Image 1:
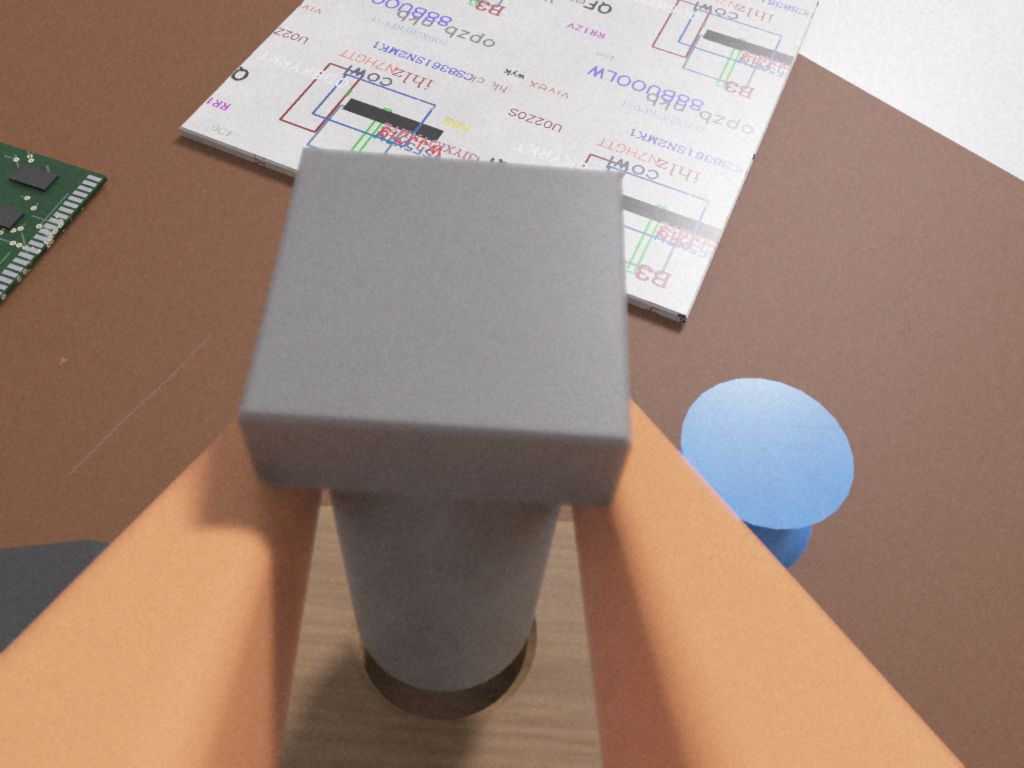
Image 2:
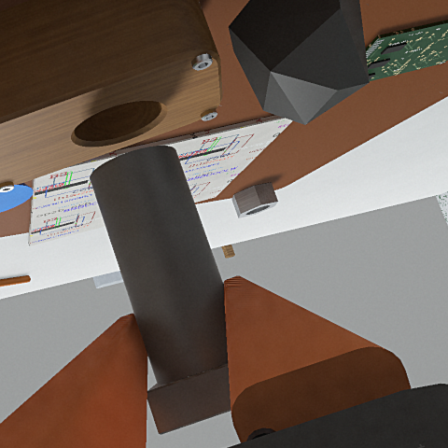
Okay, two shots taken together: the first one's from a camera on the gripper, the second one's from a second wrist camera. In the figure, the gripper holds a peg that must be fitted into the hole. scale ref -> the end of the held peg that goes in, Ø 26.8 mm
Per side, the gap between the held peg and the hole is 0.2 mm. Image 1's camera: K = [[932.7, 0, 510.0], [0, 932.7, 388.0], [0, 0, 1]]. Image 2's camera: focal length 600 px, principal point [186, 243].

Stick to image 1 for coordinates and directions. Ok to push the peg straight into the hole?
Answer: Yes. It's lined up and straight, so push it straight in.
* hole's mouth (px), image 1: [444, 630]
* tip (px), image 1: [445, 600]
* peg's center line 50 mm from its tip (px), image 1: [448, 425]
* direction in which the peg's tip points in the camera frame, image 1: [-0.06, 0.56, 0.83]
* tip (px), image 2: [133, 165]
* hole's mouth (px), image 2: [119, 125]
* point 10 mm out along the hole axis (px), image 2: [130, 155]
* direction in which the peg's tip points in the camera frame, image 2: [-0.33, -0.93, 0.14]
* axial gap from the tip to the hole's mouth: 13.1 mm
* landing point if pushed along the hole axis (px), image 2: [120, 125]
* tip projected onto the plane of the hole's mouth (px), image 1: [444, 630]
